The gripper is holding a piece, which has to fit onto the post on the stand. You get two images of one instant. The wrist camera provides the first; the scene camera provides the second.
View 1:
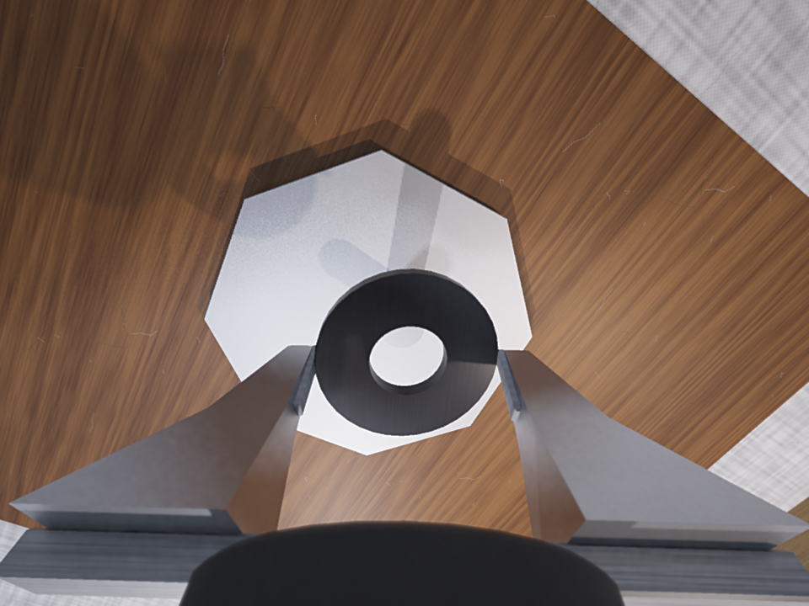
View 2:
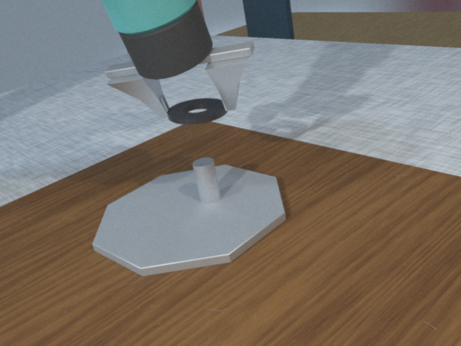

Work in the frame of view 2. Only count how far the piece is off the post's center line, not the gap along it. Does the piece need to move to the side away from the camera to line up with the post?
No
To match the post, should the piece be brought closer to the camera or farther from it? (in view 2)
Closer
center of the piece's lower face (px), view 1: (406, 353)
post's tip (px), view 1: (402, 328)
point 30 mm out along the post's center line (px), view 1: (405, 372)
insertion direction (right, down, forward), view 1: [-0.03, -0.35, 0.94]
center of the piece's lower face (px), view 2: (198, 113)
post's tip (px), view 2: (203, 162)
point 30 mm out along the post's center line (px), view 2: (195, 125)
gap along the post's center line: 36.2 mm
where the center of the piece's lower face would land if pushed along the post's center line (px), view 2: (207, 156)
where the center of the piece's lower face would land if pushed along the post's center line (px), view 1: (402, 304)
